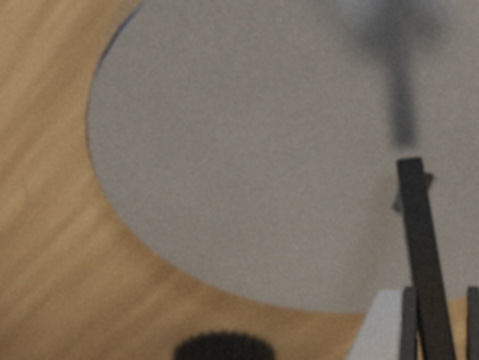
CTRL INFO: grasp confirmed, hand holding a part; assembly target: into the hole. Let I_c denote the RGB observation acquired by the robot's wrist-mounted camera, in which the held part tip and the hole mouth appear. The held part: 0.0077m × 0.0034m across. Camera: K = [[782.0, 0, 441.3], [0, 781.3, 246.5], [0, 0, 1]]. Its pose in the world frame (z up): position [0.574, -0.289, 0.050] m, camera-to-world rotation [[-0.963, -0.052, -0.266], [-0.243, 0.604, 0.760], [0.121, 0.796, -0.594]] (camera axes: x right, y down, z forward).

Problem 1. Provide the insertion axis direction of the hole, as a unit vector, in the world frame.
[0.00, 0.00, -1.00]
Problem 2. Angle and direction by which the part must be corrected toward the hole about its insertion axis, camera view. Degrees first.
15° clockwise
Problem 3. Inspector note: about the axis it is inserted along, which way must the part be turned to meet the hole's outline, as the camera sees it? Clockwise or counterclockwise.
clockwise
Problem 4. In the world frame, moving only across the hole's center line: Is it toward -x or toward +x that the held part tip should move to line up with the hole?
-x
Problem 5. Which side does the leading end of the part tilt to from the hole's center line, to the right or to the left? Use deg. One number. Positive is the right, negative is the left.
-1
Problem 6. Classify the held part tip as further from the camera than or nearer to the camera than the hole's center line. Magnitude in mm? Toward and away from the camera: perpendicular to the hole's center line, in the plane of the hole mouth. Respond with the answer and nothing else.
9 mm nearer
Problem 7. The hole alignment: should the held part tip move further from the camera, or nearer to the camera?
Further
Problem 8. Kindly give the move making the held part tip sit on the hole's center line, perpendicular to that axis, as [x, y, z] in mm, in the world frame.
[-2.6, 8.2, 0.0]
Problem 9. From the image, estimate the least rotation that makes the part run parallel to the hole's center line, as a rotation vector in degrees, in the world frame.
[1, 1, 0]
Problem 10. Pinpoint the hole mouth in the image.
(412, 194)
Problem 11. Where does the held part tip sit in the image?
(409, 175)
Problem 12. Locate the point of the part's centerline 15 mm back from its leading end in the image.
(425, 272)
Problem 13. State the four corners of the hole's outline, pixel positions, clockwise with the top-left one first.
(403, 172), (435, 175), (421, 215), (391, 213)
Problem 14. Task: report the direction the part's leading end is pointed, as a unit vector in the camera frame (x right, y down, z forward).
[-0.14, -0.81, 0.57]
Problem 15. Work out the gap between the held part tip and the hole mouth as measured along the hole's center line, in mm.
4
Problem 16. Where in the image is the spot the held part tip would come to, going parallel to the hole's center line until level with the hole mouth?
(406, 152)
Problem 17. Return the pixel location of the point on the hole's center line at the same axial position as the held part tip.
(415, 217)
